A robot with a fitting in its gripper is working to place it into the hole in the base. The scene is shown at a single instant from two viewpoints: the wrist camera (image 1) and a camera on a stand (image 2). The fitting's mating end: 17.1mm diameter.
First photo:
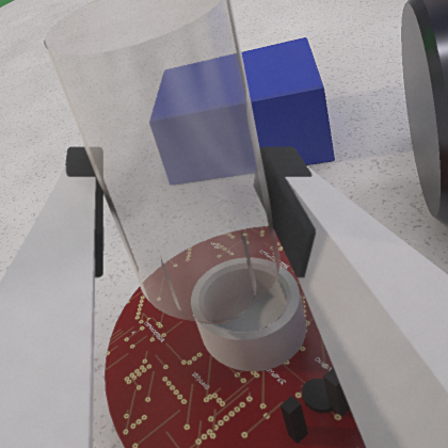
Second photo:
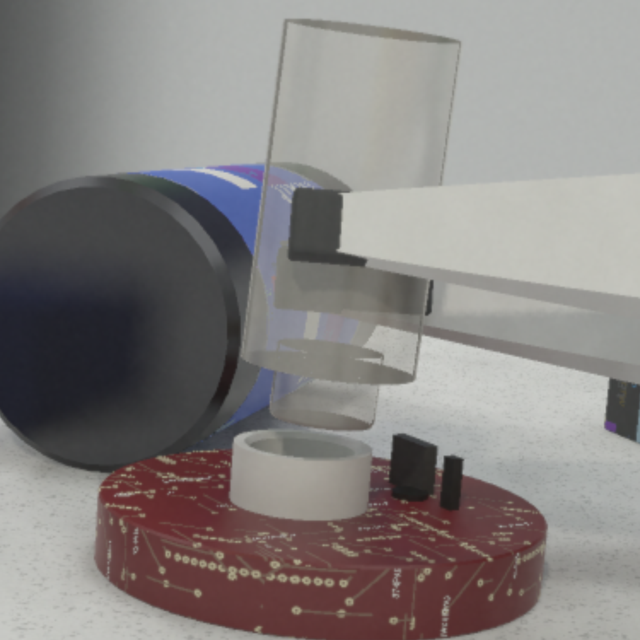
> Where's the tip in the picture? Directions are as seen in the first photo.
(214,291)

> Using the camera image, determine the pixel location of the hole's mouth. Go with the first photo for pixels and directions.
(243,295)

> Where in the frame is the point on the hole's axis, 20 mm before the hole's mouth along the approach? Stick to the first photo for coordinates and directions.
(222,223)

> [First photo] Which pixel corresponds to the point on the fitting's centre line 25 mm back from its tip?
(187,199)

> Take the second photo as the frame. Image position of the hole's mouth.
(303,444)

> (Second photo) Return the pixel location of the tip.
(321,419)

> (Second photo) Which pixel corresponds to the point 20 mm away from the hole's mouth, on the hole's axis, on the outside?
(312,323)

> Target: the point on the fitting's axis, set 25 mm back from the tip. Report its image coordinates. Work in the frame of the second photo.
(342,265)

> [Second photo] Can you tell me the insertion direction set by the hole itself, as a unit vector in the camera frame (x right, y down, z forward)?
[-0.07, 0.98, 0.16]

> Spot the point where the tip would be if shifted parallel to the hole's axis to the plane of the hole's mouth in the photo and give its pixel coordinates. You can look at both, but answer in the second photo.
(318,452)

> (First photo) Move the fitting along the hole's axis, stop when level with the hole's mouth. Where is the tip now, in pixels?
(220,309)

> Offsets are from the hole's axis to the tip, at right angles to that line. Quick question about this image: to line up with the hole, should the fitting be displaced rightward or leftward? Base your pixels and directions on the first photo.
It should be displaced rightward.

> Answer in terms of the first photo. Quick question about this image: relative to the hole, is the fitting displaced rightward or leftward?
It's displaced leftward.

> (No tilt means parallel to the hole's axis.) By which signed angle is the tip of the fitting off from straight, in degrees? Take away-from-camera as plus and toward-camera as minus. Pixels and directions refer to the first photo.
+3°

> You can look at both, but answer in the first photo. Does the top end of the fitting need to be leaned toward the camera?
No

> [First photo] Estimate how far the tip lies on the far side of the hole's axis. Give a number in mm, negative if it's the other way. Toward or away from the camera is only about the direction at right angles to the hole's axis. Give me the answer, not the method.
-2

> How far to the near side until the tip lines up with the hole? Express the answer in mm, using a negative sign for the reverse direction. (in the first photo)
-2

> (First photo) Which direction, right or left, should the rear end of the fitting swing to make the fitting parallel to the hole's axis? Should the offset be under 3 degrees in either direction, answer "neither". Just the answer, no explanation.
neither

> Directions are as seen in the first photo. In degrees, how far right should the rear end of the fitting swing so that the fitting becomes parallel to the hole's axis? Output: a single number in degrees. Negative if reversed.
-1

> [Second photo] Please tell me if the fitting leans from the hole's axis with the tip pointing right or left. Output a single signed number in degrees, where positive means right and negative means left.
-3

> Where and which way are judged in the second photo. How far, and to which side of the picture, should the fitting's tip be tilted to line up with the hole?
3° to the right
